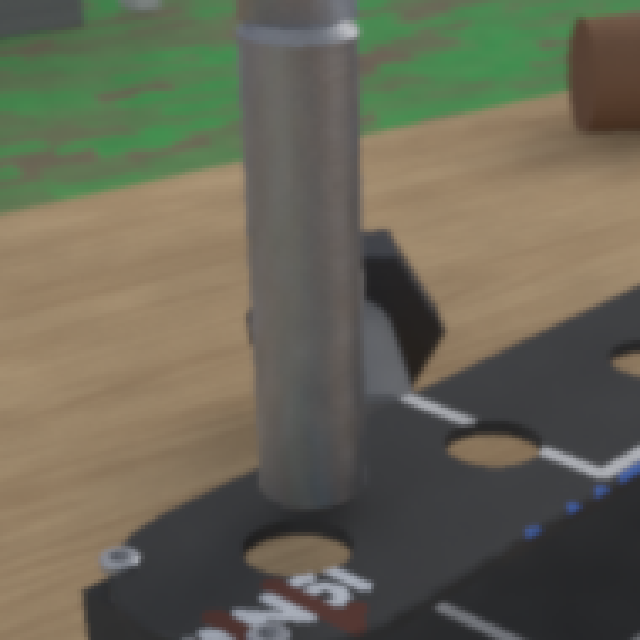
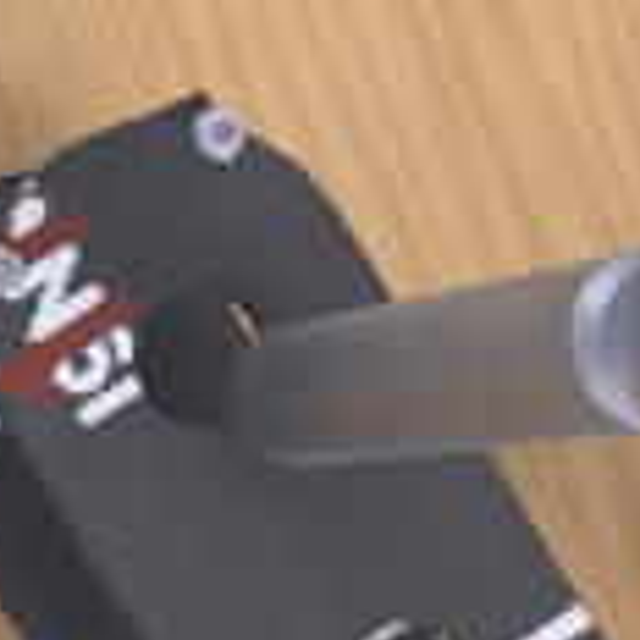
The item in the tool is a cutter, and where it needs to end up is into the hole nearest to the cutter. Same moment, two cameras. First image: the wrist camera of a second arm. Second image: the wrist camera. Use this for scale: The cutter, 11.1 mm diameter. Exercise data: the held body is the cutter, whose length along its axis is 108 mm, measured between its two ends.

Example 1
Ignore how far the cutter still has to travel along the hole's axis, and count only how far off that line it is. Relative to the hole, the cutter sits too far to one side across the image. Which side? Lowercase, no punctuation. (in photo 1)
right

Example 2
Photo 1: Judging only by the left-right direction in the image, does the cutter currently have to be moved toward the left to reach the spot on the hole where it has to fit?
Yes

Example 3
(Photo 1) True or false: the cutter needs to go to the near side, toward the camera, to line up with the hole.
True

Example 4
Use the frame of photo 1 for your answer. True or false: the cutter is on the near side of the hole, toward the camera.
False
